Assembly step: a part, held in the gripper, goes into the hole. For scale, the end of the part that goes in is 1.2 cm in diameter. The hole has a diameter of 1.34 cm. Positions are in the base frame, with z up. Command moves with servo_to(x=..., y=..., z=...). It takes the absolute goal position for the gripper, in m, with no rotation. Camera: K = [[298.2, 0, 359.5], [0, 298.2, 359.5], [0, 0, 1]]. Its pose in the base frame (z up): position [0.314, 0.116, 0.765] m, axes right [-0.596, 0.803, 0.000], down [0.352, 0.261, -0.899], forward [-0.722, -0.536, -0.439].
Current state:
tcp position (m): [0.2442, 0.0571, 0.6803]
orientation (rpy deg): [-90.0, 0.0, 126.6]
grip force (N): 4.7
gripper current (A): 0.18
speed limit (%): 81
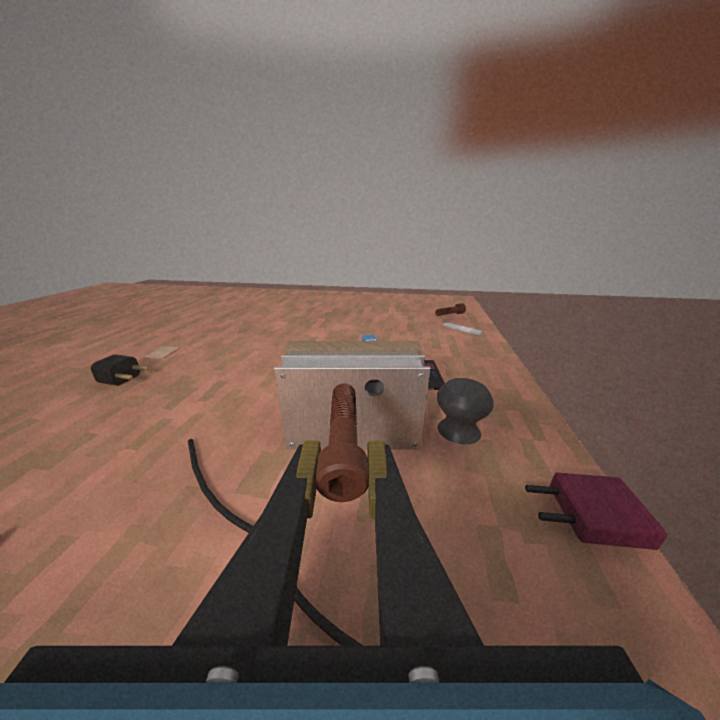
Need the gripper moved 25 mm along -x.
servo_to(x=0.2192, y=0.0571, z=0.6803)
